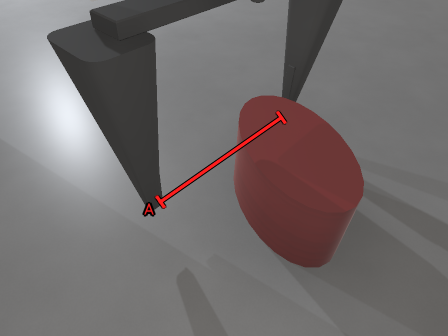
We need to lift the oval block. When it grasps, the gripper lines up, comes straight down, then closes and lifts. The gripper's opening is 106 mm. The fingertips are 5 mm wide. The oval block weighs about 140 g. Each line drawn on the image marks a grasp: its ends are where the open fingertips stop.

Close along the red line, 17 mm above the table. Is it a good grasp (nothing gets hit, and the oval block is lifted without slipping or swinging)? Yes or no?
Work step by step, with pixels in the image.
Open fingertips: (160, 201) and (281, 117)
Way in: clear.
The fingers overlap it by 25 mm from their tips.
They meet a corner or a slope.
That's too steep for friction to hold.
Answer: No
